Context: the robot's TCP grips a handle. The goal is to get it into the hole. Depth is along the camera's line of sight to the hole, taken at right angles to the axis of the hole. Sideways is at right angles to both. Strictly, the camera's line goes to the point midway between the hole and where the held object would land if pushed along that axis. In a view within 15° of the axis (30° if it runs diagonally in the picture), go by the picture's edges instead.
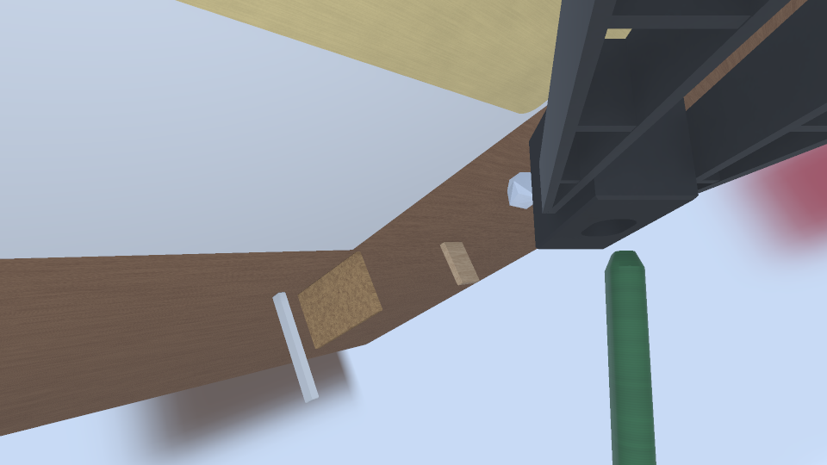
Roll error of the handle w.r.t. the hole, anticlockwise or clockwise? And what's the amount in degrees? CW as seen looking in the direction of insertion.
anticlockwise, 12.4°
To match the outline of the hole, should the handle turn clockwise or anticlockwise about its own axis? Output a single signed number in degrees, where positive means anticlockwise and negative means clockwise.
-12.4
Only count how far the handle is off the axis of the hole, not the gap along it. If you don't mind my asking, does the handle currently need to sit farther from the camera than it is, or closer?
farther
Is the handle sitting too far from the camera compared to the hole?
No
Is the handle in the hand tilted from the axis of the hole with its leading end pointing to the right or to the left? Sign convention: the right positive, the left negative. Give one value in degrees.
3.1
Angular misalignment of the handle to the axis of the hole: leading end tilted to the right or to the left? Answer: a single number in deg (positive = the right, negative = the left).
3.1
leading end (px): (622, 253)
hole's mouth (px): (607, 228)
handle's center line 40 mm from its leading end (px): (631, 430)
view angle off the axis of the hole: 76.5°
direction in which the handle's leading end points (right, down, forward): [0.04, -0.98, 0.20]
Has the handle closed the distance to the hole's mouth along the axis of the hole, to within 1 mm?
no
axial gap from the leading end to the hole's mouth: 7.9 mm
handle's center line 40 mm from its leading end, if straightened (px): (642, 432)
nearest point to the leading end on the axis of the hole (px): (610, 258)
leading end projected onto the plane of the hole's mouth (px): (619, 221)
